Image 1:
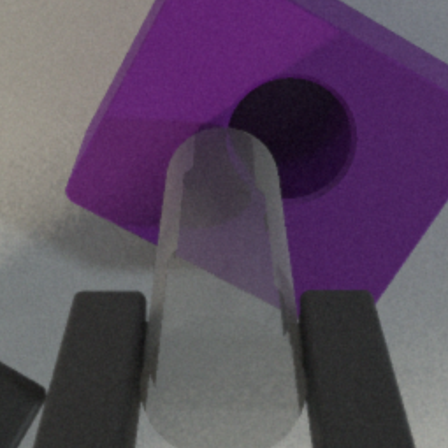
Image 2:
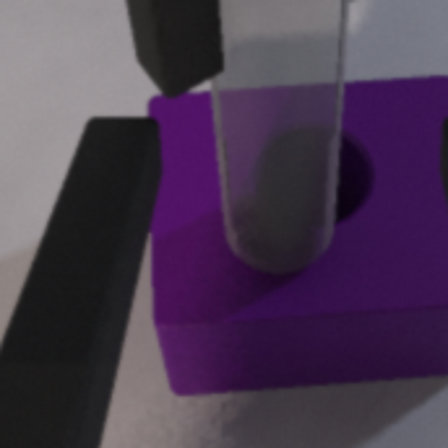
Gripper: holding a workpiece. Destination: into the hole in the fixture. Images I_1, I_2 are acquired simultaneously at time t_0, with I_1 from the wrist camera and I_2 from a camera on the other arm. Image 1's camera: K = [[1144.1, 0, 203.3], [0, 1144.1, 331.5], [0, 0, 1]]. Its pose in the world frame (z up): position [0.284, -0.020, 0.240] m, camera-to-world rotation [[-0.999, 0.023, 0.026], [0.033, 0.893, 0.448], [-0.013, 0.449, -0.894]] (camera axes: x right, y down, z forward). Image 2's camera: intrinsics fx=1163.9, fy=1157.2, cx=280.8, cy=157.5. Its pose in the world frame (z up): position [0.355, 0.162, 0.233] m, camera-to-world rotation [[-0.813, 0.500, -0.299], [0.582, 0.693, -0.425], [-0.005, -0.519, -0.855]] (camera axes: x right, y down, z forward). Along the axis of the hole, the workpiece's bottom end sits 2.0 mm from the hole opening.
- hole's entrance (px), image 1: (288, 141)
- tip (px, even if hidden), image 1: (222, 180)
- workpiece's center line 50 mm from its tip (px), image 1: (222, 272)
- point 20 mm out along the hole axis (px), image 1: (294, 171)
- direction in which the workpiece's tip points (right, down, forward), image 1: [0.01, -0.45, 0.89]
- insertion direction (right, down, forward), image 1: [0.01, -0.45, 0.89]
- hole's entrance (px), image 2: (311, 174)
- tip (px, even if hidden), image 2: (279, 226)
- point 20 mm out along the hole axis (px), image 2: (312, 127)
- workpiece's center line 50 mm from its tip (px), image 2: (277, 101)
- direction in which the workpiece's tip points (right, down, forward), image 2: [0.00, 0.52, 0.85]
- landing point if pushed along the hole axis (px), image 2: (279, 230)
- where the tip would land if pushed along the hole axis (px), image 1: (222, 177)

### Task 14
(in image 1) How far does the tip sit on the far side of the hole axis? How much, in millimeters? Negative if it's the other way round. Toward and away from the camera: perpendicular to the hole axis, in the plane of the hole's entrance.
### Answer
6.6

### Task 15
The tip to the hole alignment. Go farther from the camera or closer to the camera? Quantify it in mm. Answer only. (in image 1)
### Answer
closer, 6.6 mm

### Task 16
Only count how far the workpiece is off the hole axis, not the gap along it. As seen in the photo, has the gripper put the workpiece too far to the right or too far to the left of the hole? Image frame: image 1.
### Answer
It has put it too far to the left.

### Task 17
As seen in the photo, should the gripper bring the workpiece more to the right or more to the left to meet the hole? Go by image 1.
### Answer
It should bring it more to the right.

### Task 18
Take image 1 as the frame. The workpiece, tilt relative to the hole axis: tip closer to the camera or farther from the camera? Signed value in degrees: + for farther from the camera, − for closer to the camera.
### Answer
0

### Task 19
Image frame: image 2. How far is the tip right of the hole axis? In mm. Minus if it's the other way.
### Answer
-7.1

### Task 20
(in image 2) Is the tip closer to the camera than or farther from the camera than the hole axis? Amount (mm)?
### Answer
closer, 14.9 mm
